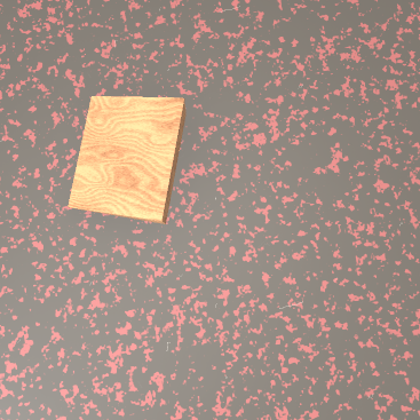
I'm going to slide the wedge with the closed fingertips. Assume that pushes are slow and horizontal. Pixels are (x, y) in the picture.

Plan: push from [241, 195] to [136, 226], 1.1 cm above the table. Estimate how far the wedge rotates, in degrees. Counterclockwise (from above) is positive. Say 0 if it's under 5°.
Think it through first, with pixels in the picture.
In the picture, it goes mostly left.
The center of mass is at [138, 158].
The push's line passes below the center of mass.
Pushing left, below the center of mass, turns it clockwise.
Answer: -28
